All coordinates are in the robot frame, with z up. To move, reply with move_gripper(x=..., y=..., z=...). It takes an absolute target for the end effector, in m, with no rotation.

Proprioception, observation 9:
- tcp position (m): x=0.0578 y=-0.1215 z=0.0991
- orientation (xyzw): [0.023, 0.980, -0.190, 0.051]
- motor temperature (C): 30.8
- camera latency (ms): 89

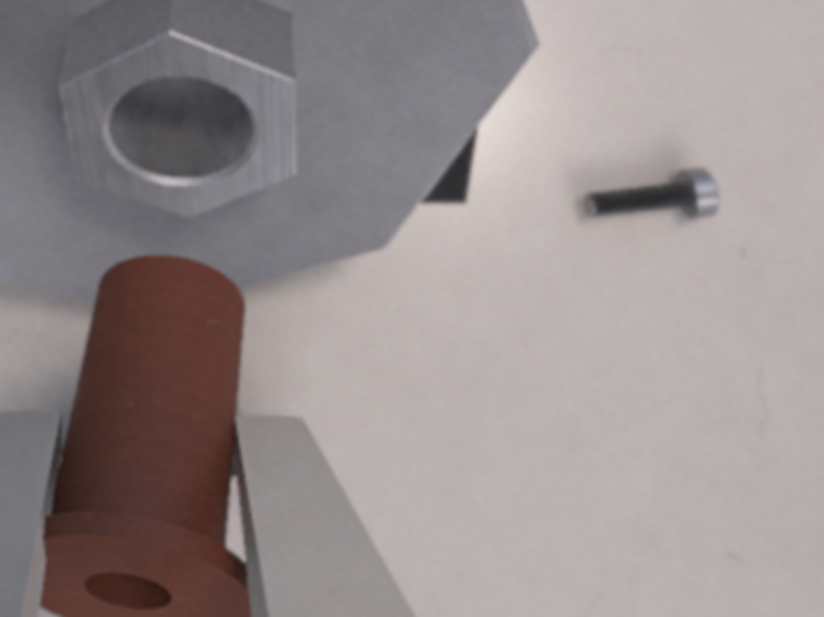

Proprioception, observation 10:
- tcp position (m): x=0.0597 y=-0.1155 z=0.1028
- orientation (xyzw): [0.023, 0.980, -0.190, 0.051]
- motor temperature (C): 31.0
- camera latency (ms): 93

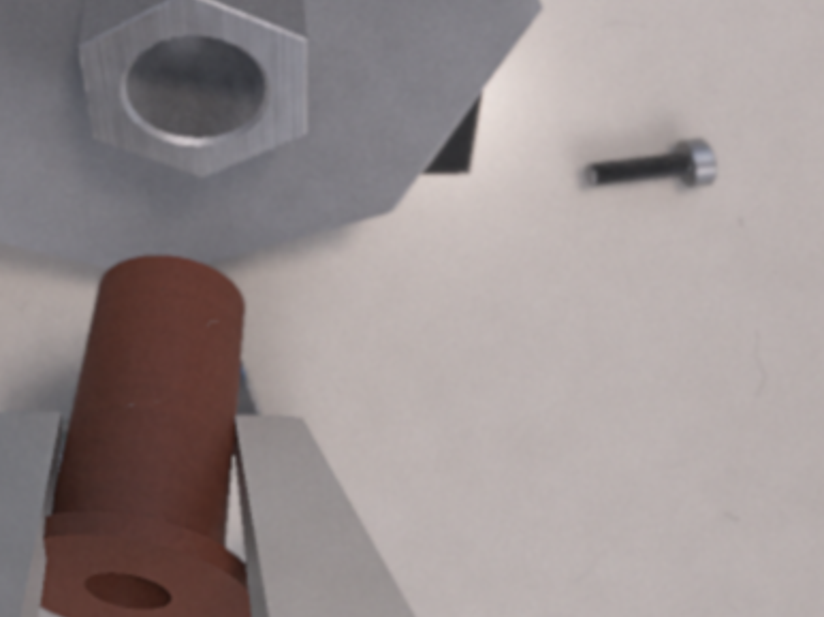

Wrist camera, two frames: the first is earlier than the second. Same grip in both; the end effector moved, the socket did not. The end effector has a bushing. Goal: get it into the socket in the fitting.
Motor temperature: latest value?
31.0 C
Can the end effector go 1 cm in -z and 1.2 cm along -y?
move_gripper(x=0.0597, y=-0.1275, z=0.0928)
